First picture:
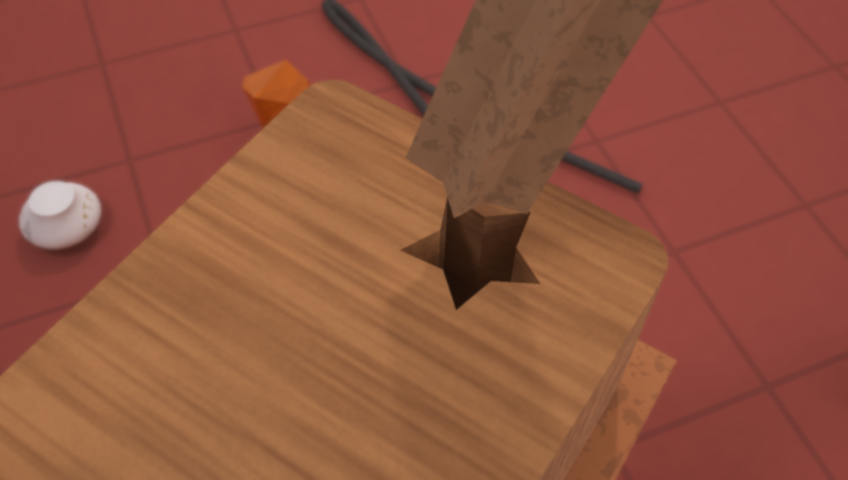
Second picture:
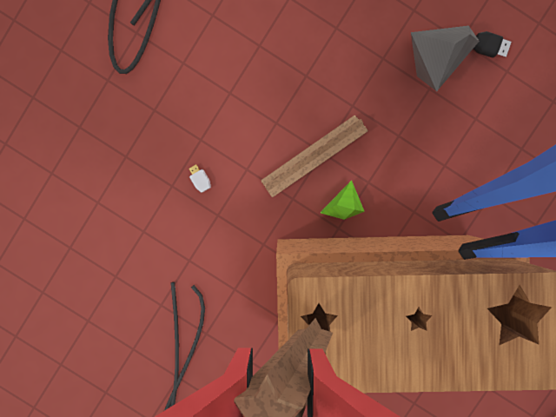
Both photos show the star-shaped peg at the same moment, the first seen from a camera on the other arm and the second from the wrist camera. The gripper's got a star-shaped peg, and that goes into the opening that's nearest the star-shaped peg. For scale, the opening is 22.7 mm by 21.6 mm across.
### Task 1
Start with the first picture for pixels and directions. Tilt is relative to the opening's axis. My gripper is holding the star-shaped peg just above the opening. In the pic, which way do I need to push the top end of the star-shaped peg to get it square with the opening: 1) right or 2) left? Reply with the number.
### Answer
2

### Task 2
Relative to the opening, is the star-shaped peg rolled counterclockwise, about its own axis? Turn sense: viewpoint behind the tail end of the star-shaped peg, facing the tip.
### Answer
no

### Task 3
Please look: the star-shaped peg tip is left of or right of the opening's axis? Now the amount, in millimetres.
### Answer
1.8 mm left

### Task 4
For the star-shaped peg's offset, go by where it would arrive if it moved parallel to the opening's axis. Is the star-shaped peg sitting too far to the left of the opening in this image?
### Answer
Yes

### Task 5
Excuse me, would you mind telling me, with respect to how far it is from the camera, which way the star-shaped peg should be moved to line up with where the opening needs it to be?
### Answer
Nearer the camera

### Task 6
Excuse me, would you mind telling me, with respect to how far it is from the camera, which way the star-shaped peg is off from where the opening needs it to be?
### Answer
Too far from the camera

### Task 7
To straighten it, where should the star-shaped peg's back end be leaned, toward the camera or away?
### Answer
It should be leaned toward the camera.
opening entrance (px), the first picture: [475, 248]
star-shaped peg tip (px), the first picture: [470, 175]
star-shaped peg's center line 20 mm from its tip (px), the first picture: [522, 76]
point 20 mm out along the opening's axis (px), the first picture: [483, 165]
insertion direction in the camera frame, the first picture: [-0.01, 0.59, 0.81]
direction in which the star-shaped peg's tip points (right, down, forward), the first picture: [-0.31, 0.60, 0.73]
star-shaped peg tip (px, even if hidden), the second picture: [315, 337]
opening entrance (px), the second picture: [319, 321]
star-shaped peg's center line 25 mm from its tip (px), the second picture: [309, 347]
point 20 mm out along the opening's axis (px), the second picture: [323, 336]
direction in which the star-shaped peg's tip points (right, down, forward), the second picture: [0.23, 0.17, 0.96]
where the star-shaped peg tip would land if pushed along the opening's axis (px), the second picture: [313, 328]
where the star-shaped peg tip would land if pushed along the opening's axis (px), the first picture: [466, 222]

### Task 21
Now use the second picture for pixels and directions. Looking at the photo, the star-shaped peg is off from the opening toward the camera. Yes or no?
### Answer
No
